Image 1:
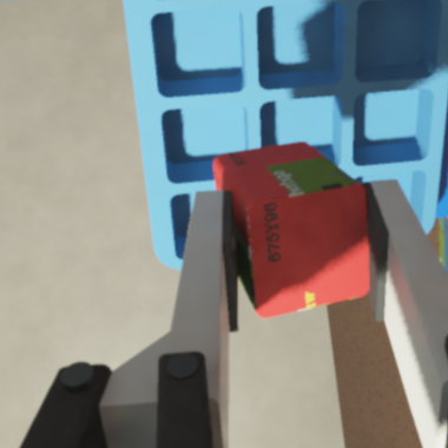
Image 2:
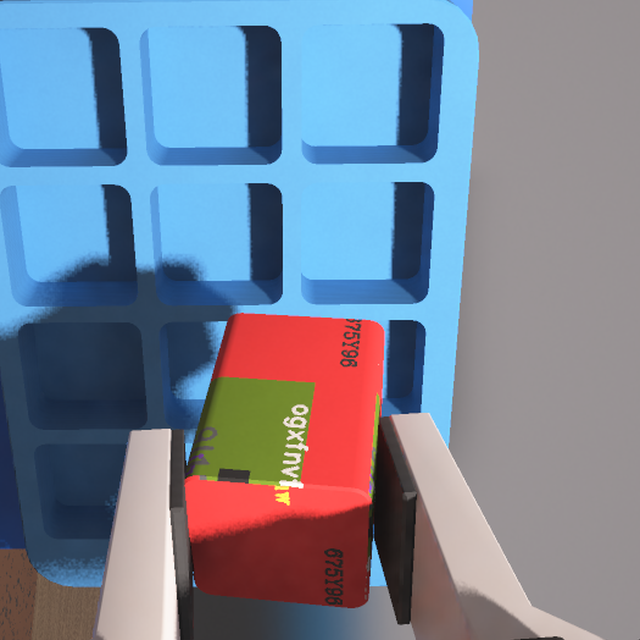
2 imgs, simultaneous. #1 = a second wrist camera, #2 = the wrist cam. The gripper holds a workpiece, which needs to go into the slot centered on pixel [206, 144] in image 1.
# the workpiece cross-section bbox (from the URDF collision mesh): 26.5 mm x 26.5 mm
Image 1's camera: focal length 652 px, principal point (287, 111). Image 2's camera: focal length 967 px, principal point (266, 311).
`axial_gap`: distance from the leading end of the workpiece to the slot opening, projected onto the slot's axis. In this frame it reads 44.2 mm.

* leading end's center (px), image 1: (266, 194)
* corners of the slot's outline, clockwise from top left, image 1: (159, 110), (246, 103), (250, 177), (167, 184)
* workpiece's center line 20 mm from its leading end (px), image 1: (287, 221)
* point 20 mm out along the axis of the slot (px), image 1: (210, 176)
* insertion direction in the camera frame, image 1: [-0.16, -0.42, 0.89]
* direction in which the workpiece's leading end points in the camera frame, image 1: [-0.29, -0.20, 0.94]
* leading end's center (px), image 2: (306, 375)
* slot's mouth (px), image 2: (366, 244)
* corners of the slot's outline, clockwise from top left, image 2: (301, 182), (435, 181), (427, 303), (301, 304)
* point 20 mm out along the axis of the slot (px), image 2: (374, 282)
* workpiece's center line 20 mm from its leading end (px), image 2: (292, 458)
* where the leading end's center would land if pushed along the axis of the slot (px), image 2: (300, 276)
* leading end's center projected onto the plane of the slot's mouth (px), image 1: (248, 121)
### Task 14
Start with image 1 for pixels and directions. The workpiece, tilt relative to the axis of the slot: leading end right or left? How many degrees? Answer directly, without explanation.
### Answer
9° left
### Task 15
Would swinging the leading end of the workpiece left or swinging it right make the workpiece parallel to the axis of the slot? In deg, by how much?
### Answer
9° right
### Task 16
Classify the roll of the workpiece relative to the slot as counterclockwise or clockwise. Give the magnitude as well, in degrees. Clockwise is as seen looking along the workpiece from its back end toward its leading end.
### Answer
1° counterclockwise
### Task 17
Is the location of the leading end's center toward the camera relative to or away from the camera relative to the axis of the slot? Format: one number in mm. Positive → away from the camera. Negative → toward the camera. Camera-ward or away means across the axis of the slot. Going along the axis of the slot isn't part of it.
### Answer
-5.6
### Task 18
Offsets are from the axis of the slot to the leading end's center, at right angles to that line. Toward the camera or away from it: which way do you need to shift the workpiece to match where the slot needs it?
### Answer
Away
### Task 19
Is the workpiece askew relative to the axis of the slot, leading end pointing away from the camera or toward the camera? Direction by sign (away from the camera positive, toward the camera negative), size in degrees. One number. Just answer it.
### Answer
12
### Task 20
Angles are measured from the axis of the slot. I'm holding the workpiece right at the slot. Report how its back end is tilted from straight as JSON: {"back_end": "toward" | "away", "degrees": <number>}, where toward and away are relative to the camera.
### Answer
{"back_end": "toward", "degrees": 12}
